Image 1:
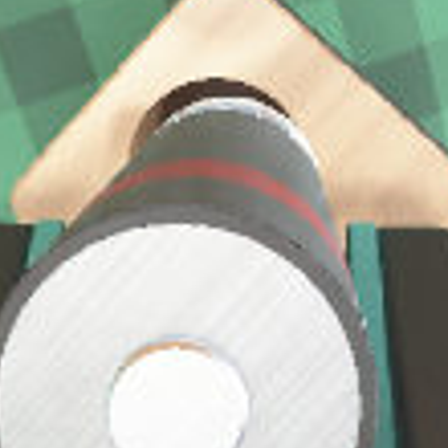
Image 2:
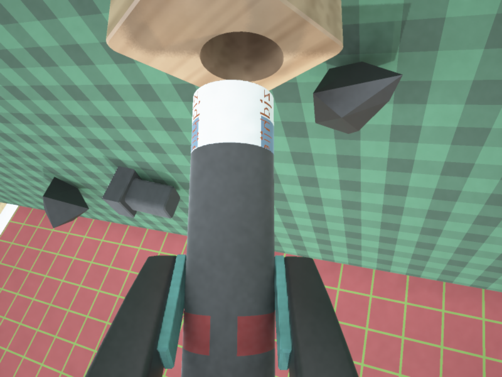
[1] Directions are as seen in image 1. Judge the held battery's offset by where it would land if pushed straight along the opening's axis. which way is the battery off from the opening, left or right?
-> right
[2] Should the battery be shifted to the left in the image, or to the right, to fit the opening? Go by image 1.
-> It should be shifted to the left.
